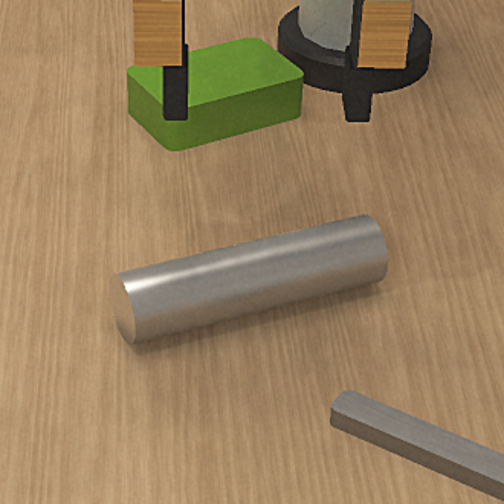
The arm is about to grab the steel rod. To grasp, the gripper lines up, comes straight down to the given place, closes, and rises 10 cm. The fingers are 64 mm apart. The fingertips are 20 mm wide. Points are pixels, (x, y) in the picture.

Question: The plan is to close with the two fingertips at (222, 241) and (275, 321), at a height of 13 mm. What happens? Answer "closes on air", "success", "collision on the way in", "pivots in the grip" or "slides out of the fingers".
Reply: success
